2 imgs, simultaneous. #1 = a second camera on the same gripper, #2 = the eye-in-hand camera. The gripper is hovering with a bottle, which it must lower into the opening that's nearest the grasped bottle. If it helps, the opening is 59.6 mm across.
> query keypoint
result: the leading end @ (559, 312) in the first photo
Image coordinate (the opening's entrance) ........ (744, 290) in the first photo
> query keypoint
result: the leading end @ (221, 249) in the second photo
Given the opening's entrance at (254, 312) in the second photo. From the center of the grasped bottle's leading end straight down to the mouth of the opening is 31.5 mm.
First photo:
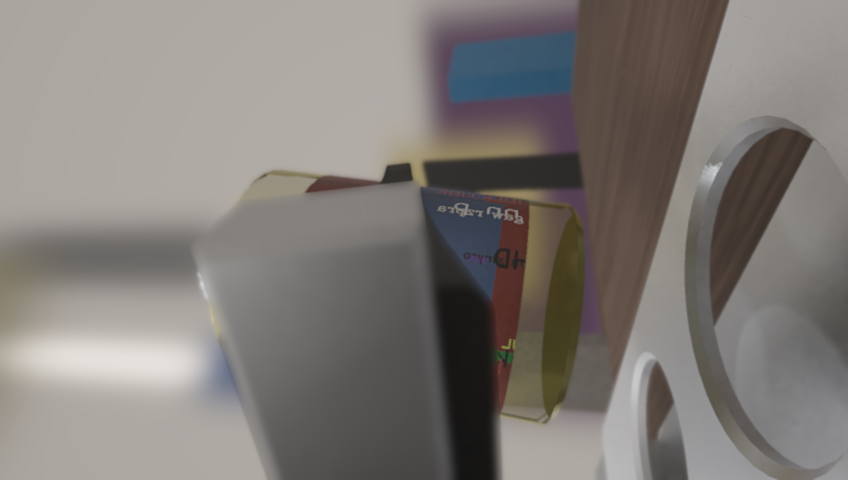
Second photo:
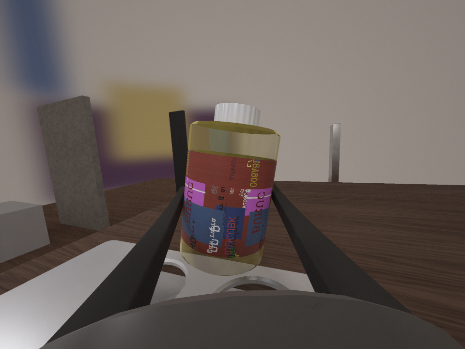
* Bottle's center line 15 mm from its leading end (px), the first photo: (502, 303)
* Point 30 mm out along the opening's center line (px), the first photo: (576, 288)
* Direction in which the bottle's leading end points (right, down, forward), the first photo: [0.98, 0.14, -0.15]
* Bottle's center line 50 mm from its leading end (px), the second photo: (229, 179)
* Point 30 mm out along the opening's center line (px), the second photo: (252, 268)
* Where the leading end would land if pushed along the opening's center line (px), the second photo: (223, 289)
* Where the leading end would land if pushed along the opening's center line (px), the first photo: (693, 315)

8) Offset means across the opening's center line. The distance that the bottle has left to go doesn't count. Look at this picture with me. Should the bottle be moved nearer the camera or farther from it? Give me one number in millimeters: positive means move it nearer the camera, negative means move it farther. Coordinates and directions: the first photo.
+27 mm

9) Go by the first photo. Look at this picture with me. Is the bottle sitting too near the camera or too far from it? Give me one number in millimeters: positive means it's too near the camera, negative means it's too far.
-27 mm

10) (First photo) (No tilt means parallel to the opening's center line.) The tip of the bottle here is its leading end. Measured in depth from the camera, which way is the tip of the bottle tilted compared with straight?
Away from the camera

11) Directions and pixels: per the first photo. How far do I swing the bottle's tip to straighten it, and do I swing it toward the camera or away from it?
5.2°, toward the camera

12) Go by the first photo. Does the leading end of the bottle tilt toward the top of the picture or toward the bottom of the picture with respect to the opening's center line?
Down

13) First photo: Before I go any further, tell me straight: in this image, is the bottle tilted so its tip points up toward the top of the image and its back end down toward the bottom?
No

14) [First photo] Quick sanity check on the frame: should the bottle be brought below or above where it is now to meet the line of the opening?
Above

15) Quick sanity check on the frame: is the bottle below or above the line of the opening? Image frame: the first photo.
Below

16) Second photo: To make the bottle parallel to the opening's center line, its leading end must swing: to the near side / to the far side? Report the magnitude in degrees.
Far side, 0.1 deg
